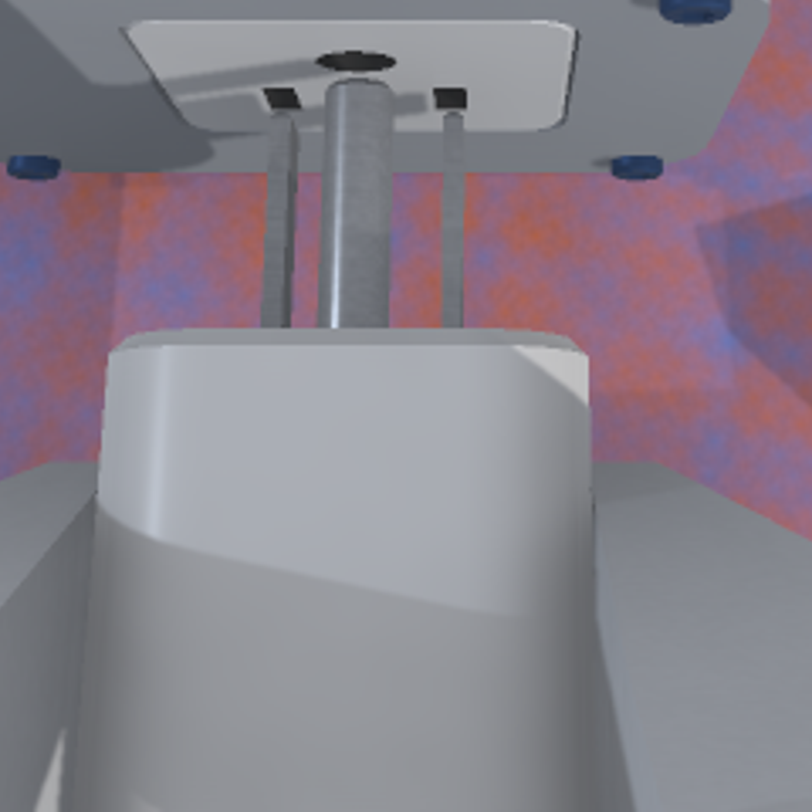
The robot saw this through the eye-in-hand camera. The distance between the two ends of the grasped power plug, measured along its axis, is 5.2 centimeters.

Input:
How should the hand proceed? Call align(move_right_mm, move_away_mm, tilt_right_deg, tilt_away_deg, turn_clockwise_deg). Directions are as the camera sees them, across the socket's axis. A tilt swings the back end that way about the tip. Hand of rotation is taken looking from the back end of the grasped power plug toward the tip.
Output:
align(-0.3, 0.2, 0, 0, 0)

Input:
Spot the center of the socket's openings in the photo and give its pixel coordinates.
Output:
(362, 82)

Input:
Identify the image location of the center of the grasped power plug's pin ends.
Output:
(365, 104)

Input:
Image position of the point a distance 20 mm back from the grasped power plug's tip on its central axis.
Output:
(357, 393)

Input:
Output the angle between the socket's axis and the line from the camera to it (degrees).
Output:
76.0

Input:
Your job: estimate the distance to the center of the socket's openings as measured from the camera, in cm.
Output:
13.5 cm

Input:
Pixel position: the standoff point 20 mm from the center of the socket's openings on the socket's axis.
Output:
(353, 368)

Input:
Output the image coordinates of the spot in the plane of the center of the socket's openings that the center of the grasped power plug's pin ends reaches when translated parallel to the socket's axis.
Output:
(366, 81)

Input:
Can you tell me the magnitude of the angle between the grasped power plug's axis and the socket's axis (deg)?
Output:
0.1
